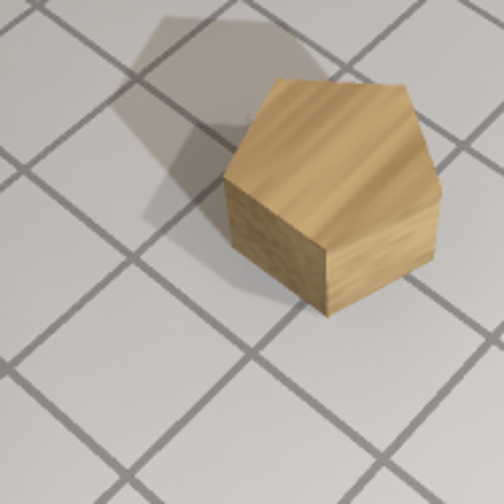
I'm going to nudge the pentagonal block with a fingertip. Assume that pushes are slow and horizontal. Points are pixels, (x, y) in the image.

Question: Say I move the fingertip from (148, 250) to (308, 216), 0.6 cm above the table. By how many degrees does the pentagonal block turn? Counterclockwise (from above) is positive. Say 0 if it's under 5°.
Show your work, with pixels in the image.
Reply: In the image, it goes mostly right.
The center of mass is at (335, 191). Projected to the push's height, it's at (335, 212).
The push's line passes through the center of mass.
Pushing right, through the center of mass, slides it with almost no turn.
Answer: 0
